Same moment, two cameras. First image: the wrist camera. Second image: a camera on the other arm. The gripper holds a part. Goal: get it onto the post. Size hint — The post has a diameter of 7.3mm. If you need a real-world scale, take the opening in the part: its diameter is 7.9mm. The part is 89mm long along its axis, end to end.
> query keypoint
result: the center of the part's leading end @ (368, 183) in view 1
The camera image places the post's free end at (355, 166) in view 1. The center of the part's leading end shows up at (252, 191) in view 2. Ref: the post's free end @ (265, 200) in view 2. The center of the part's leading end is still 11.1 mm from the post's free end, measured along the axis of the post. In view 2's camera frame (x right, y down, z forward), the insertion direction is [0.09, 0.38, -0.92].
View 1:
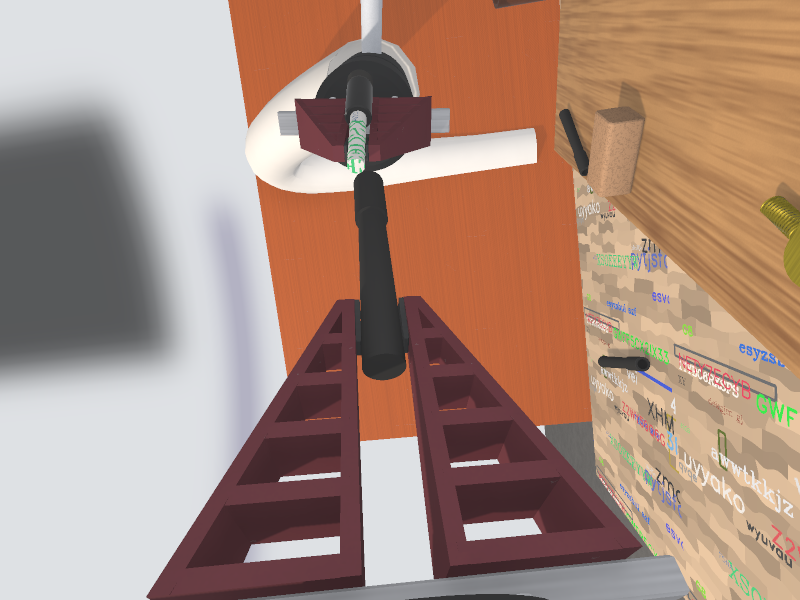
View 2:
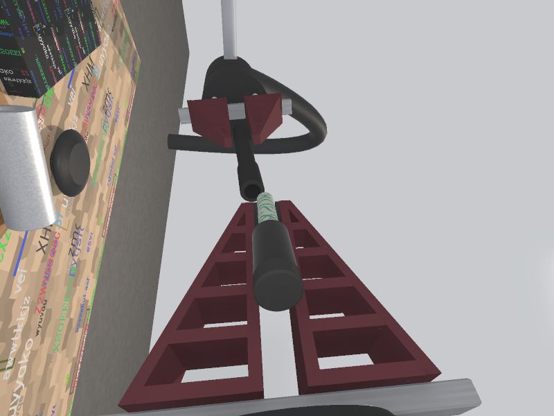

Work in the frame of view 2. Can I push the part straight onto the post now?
No. Tilt the part's back end 4° to the right and 10° further from the camera, pivoting on its leading end. Shift the part 5.3 mm to the right and 0.6 mm further from the camera. Then guide it straight on.
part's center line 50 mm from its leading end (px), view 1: (375, 267)
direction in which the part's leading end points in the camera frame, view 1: [-0.10, -0.71, 0.70]
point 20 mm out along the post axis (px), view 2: (262, 185)
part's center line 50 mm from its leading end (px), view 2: (244, 151)
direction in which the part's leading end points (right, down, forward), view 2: [0.16, 0.53, -0.83]
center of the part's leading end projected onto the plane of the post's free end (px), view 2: (252, 200)
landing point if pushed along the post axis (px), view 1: (368, 165)

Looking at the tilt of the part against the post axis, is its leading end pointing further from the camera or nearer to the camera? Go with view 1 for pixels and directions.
further
